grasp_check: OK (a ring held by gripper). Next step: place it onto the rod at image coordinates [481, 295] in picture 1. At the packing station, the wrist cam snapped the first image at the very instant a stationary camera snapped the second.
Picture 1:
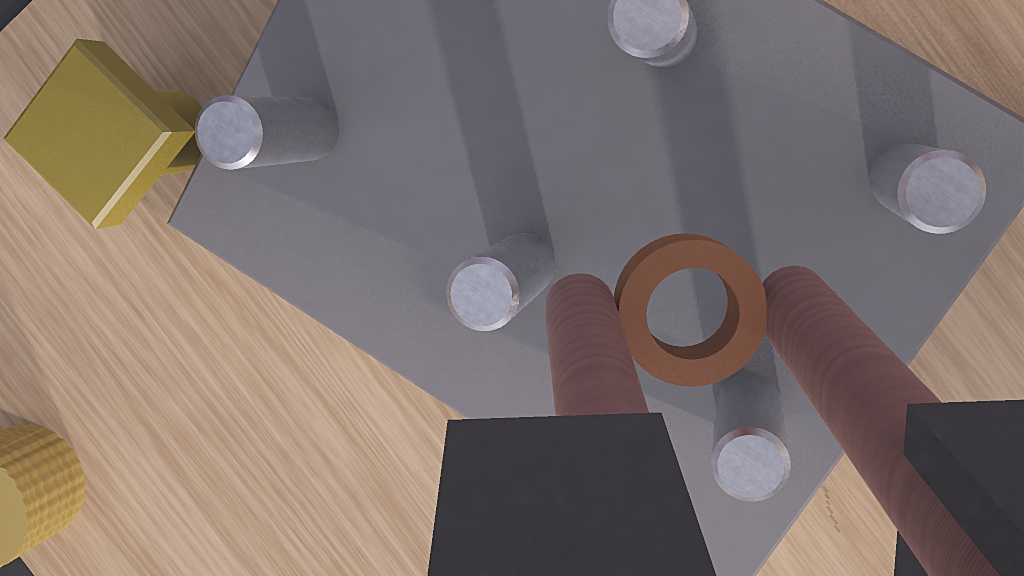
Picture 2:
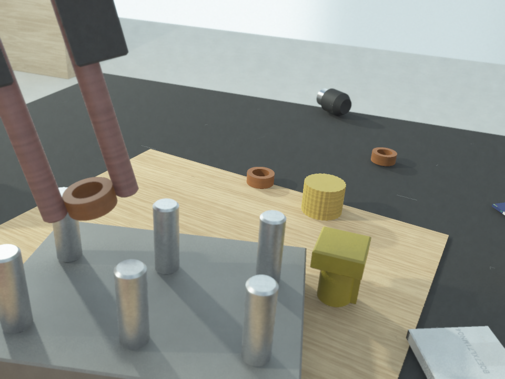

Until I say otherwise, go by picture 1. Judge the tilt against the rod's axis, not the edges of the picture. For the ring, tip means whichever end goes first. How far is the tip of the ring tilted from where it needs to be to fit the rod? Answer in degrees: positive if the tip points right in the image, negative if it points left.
-12°
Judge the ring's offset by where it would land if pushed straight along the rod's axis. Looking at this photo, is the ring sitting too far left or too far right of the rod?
It's sitting too far right.
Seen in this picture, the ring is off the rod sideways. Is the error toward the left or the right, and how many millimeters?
Toward the right, 32.5 mm
